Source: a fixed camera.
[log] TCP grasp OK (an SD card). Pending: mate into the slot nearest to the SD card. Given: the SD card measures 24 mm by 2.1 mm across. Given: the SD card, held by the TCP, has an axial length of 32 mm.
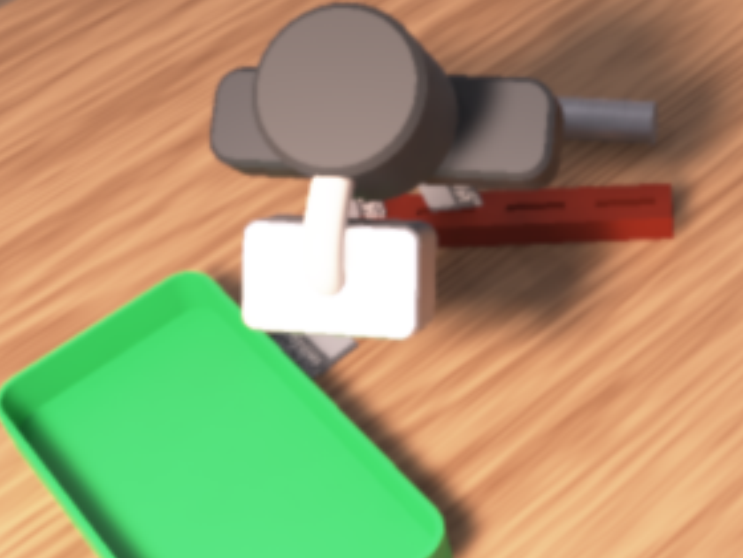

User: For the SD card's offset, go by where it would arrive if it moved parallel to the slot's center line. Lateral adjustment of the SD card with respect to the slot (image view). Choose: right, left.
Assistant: Left
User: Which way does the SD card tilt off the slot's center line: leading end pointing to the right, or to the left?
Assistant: right
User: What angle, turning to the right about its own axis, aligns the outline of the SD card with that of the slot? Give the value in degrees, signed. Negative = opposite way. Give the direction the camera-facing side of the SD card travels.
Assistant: 6.9
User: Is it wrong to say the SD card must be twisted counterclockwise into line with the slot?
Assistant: No
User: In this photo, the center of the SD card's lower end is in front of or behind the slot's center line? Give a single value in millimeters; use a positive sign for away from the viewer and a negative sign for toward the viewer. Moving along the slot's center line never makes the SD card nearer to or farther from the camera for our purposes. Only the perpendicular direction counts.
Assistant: -2
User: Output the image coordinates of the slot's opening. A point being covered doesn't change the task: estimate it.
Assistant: (446, 210)
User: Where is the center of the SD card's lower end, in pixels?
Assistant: (457, 206)
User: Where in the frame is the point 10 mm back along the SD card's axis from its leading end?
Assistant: (449, 191)
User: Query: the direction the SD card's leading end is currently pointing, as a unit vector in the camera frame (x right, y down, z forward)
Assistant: [0.30, 0.71, 0.63]
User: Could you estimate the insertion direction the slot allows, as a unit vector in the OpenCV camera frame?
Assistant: [0.09, 0.73, 0.68]
